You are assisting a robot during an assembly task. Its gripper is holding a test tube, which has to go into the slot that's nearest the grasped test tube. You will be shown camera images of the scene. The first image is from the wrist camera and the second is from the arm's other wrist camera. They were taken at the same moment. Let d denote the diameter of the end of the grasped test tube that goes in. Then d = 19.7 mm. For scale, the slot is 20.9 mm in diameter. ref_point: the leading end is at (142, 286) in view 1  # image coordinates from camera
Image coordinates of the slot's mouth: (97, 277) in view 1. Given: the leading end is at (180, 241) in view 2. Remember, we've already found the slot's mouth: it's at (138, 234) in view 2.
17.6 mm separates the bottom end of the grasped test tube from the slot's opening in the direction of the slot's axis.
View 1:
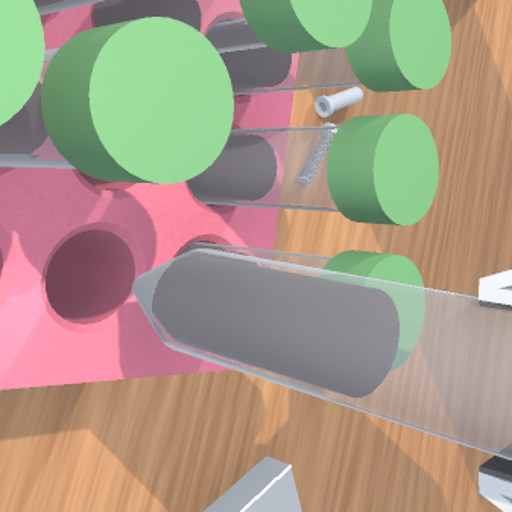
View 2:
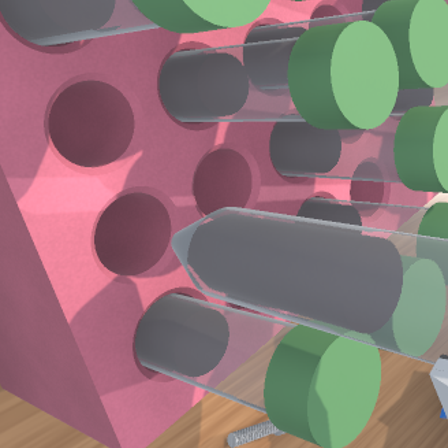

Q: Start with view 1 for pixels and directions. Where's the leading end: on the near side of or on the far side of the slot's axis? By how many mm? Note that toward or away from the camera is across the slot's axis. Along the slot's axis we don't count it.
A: 0.2 mm to the near side
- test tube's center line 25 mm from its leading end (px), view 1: (222, 306)
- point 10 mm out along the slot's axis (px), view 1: (122, 282)
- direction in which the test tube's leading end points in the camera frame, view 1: [-0.81, -0.04, 0.58]
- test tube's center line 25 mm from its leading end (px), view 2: (248, 256)
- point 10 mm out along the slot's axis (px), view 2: (162, 238)
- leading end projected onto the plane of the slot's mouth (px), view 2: (138, 234)
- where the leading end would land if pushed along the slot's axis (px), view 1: (96, 277)
